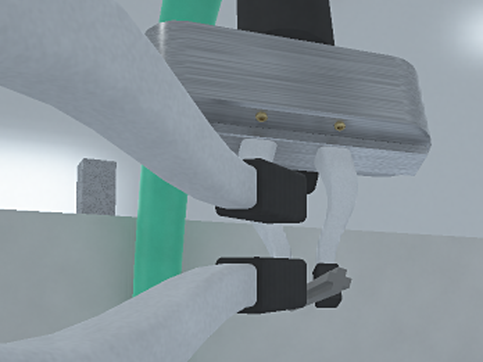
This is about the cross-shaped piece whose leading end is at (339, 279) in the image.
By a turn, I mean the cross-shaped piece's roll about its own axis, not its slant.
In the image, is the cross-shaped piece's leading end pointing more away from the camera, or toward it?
Toward
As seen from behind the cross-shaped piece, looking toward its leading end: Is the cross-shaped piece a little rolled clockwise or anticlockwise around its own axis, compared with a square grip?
Anticlockwise
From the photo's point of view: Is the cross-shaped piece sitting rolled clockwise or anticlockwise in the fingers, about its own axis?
Clockwise
